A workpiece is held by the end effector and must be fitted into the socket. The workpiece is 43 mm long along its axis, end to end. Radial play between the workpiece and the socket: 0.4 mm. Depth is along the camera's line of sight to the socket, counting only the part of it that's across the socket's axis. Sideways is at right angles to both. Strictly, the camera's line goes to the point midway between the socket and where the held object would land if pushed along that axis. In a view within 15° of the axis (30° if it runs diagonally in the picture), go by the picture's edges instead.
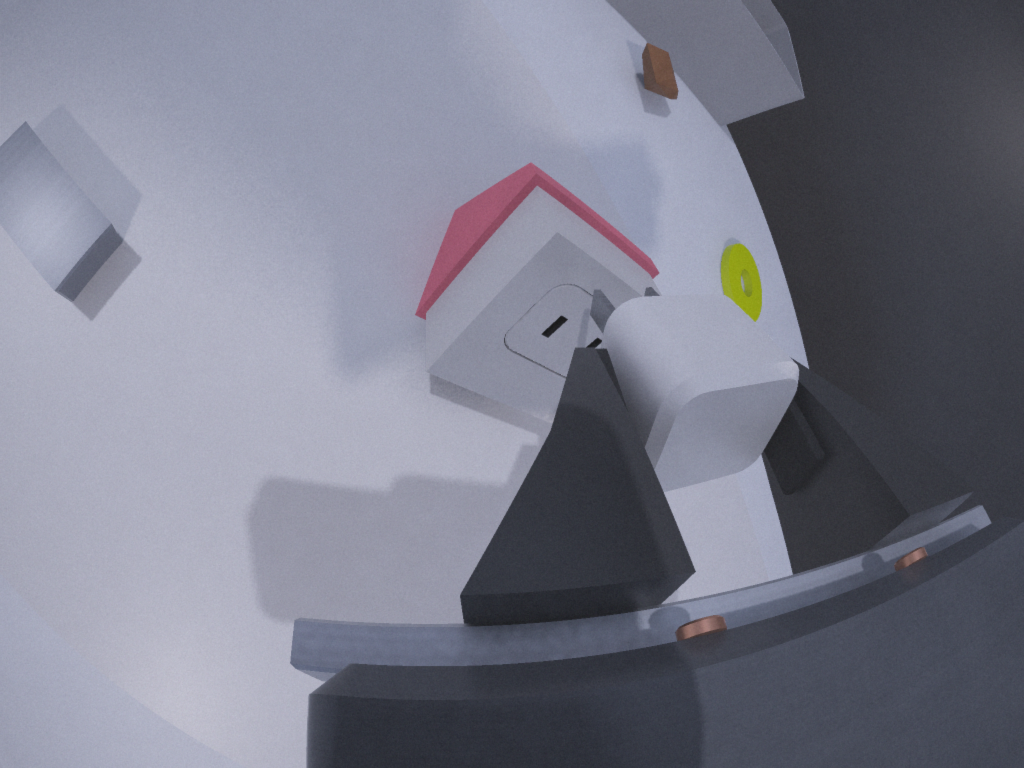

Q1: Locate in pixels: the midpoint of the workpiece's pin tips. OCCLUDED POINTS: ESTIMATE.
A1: x=620, y=299
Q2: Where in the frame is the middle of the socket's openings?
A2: x=573, y=337
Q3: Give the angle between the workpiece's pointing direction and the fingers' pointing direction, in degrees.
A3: 10
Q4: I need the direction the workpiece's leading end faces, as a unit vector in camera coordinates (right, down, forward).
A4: [-0.23, -0.64, 0.73]
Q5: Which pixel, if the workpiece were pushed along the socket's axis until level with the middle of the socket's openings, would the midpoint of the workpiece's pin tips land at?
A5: x=616, y=290
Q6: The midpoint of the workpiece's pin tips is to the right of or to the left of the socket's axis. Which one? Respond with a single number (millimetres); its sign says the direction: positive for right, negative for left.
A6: +13.5
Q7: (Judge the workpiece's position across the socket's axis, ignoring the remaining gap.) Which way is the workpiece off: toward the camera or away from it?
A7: Toward the camera, 9.1 mm.
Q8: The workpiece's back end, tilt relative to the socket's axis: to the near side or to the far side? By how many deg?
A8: 5° to the near side
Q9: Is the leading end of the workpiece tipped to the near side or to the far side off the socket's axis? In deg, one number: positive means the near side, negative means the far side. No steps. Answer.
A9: -5
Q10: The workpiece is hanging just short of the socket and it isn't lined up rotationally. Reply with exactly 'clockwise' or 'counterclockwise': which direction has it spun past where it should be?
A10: counterclockwise
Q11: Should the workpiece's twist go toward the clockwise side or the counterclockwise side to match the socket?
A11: clockwise
